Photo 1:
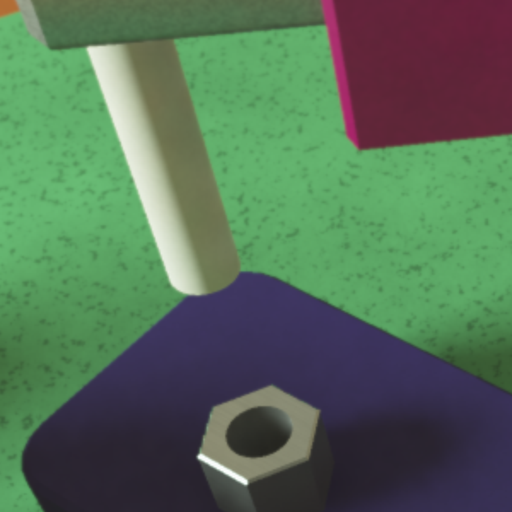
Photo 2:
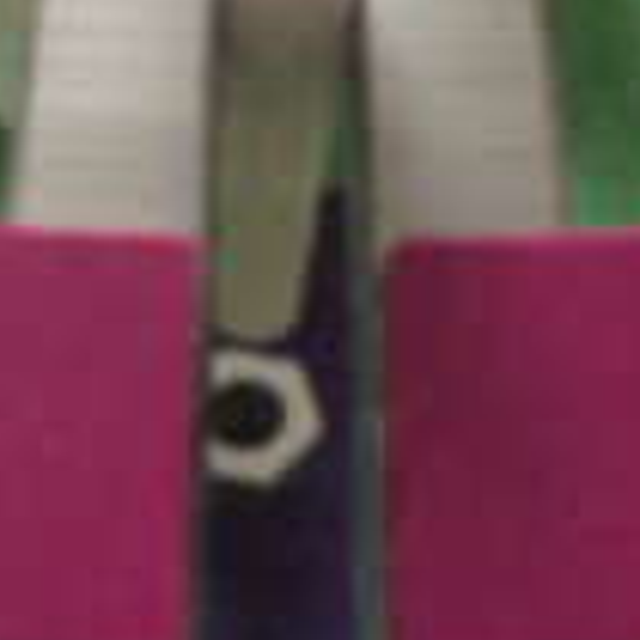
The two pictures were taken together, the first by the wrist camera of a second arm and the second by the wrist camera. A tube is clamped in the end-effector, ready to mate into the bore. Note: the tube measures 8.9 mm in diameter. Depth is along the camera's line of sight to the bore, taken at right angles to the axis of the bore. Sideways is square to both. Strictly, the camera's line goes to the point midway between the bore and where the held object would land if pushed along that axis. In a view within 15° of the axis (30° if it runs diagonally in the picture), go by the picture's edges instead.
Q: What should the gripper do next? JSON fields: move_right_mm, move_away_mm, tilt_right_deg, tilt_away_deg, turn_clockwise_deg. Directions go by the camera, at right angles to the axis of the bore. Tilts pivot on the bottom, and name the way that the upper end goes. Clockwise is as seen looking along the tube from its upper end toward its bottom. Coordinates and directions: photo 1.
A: {"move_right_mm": -0.1, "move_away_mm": -0.2, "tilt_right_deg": 0, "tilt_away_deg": -2, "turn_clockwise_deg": 0}
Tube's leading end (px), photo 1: [205, 270]
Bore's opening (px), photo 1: [259, 431]
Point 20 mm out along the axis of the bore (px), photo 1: [227, 338]
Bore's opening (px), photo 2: [245, 414]
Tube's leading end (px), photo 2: [252, 301]
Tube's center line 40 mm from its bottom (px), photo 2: [278, 89]
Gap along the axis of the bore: 32.6 mm
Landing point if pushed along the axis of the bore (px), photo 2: [247, 415]
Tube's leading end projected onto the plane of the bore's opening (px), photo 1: [259, 430]
